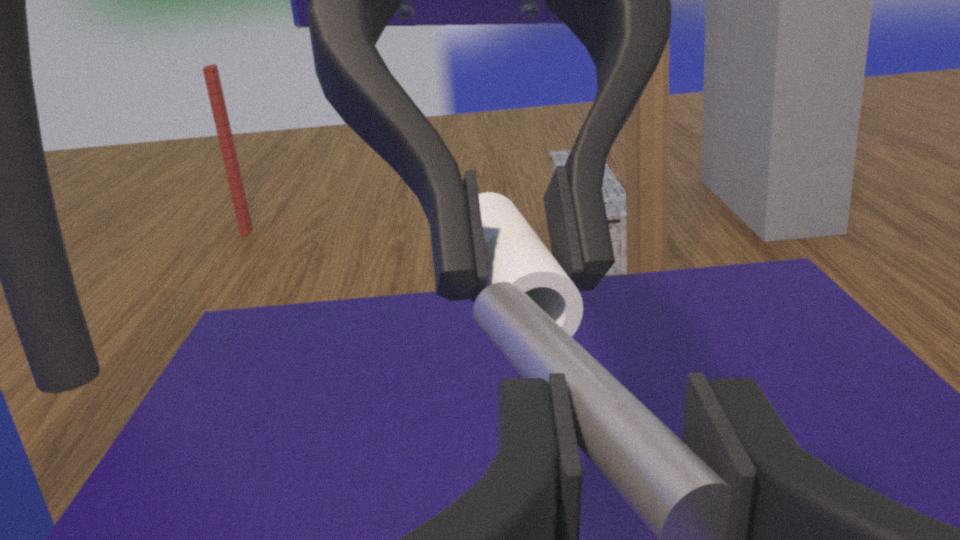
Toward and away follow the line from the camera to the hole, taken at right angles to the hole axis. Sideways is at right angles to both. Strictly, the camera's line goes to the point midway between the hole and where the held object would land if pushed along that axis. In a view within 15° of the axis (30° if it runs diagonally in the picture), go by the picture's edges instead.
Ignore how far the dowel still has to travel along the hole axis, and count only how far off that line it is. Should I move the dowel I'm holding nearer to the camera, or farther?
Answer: I should move it farther.
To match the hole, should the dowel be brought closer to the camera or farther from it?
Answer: Farther
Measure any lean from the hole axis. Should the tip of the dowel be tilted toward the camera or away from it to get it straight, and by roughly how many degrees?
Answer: Away from the camera, 5.6°
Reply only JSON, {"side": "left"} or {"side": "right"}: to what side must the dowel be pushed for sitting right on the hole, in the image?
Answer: {"side": "right"}
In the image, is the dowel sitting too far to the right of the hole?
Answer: No
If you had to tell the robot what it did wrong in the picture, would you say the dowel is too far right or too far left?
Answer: I'd say it's too far left.
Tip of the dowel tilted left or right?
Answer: Left
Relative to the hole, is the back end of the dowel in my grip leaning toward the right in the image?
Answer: Yes
